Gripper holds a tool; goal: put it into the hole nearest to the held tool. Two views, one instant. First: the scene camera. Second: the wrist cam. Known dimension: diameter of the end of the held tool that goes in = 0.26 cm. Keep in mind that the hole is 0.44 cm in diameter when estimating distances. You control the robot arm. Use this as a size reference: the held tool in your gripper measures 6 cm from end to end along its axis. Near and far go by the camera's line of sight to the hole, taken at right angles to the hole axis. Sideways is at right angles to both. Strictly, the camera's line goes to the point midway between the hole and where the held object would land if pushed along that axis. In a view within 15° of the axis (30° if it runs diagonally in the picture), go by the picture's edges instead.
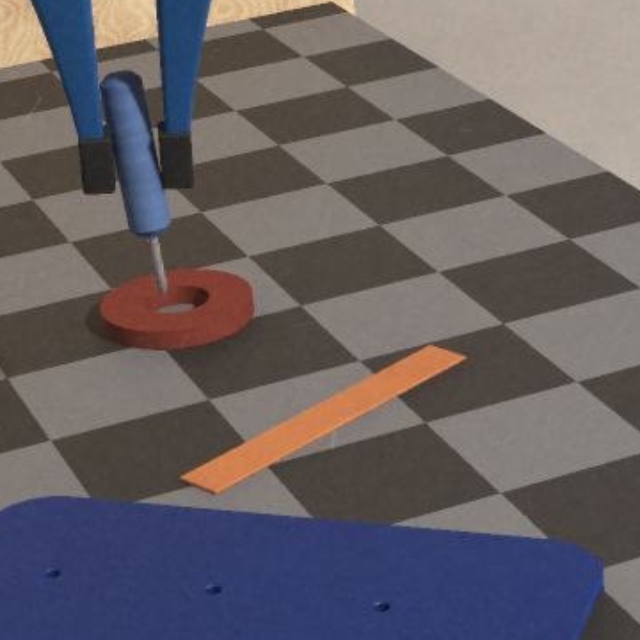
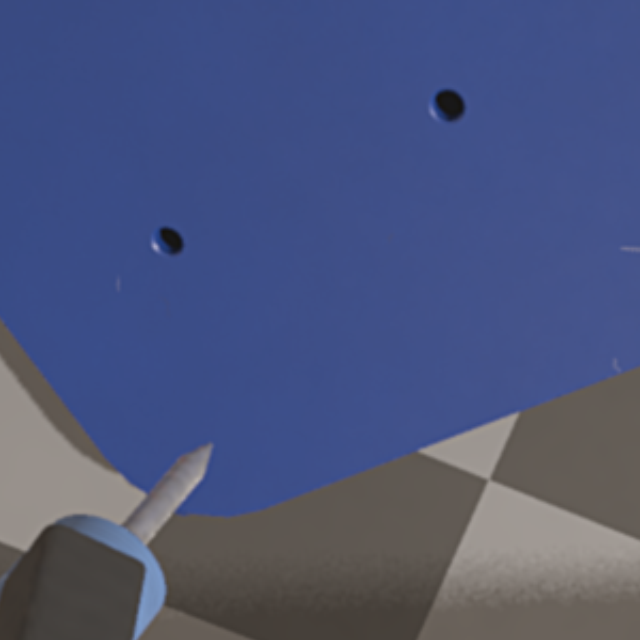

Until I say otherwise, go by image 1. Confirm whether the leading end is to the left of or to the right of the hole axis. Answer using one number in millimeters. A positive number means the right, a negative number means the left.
-2.7
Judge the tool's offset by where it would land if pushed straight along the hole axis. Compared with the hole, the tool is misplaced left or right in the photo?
Left
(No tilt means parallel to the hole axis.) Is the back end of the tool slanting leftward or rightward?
It slants leftward.
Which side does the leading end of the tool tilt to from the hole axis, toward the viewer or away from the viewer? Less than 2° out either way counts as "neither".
toward
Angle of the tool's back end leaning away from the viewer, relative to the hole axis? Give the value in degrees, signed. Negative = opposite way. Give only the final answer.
6
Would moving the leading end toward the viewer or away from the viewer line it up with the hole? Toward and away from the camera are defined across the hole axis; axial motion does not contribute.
toward
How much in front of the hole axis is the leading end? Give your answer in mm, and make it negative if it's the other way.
-3.5
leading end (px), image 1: [164, 297]
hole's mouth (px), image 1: [212, 589]
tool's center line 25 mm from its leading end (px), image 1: [145, 206]
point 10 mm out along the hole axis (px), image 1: [208, 558]
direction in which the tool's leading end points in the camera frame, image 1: [0.16, 0.93, 0.32]
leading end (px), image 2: [210, 444]
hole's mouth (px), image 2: [447, 106]
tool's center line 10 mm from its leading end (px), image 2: [159, 504]
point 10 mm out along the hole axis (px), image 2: [432, 133]
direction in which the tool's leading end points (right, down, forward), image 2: [0.29, -0.55, 0.78]
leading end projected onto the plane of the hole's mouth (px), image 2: [415, 105]
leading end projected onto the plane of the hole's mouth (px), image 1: [202, 584]
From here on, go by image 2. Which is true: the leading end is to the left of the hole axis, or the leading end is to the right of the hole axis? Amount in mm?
left, 3.8 mm
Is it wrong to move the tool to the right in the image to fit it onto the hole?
No
